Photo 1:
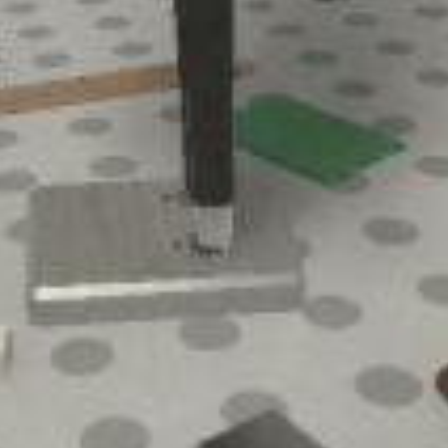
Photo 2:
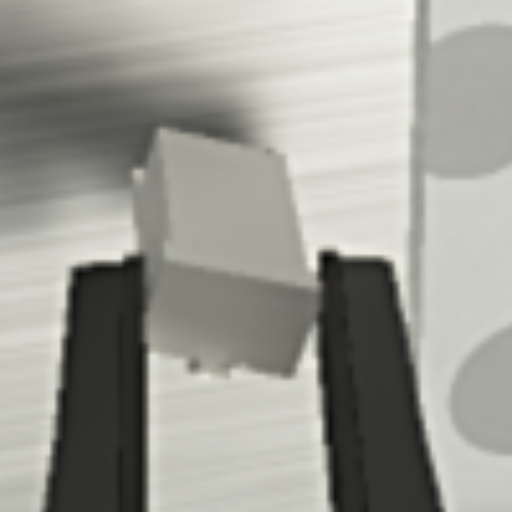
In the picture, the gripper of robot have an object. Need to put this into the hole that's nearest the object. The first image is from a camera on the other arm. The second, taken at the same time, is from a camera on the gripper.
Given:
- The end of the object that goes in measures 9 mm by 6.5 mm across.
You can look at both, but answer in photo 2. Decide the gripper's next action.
Swing the object's back end 8° right and 4° to the far side, pivoting on its leading end. Twist it 18° counterclockwise, as seen from its back end. Shift the object 0.8 mm left and 2.5 mm to the far side. Then push it straight in.
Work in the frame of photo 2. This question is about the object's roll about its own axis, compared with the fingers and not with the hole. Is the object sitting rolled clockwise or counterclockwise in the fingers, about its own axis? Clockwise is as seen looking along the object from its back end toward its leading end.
Clockwise
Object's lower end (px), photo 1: [215, 240]
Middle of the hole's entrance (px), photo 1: [204, 244]
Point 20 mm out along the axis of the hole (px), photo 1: [204, 166]
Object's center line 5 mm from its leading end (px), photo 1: [216, 220]
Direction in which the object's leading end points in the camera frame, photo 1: [0.02, 0.94, 0.33]
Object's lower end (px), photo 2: [208, 177]
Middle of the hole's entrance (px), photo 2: [204, 202]
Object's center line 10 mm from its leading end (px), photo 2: [222, 267]
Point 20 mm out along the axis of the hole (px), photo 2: [279, 395]
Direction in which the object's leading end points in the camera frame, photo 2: [-0.07, -0.38, 0.92]
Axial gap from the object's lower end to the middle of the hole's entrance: 0.8 mm
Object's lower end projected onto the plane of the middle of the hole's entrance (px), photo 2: [205, 170]
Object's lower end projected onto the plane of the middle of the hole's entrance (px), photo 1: [215, 243]
